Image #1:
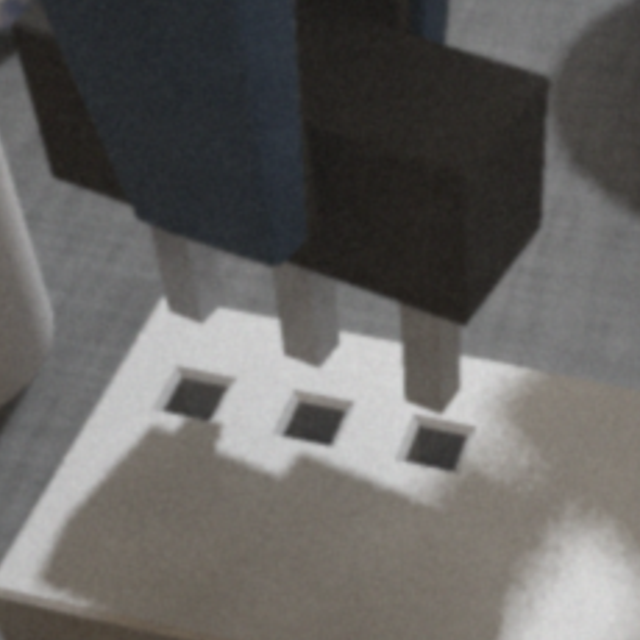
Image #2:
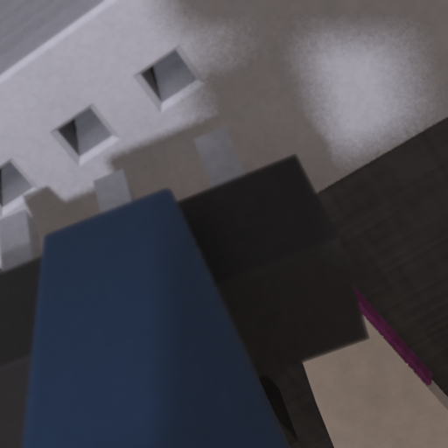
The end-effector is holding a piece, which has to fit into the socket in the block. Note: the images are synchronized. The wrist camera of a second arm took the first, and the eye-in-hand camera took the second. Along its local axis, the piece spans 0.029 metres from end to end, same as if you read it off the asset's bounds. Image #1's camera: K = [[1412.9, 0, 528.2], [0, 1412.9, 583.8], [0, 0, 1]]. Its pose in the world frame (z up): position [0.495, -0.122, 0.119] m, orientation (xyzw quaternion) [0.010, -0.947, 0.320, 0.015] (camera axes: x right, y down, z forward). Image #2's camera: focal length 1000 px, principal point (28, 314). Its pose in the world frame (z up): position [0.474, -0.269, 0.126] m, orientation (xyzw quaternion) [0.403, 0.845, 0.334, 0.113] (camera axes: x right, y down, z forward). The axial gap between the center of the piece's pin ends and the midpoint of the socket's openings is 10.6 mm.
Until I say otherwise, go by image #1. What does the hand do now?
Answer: Twist the piece 12° counterclockwise, as seen from its back end. Move the piece 0.6 mm left and 1.9 mm farther from the camera. Then guide it straight in.
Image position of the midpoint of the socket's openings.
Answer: (314, 418)
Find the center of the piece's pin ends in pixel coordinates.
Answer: (312, 349)
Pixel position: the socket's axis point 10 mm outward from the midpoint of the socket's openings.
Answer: (304, 340)
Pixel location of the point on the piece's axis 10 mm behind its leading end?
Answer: (301, 259)
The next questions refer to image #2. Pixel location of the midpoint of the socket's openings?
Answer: (85, 135)
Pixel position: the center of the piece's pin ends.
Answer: (113, 186)
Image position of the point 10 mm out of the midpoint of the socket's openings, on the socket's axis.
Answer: (96, 181)
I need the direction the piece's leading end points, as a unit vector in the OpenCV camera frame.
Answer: [-0.08, -0.66, 0.75]
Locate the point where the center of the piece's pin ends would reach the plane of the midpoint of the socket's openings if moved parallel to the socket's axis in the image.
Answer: (101, 138)
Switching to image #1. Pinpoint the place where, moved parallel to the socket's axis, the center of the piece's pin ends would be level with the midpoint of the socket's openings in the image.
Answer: (321, 432)
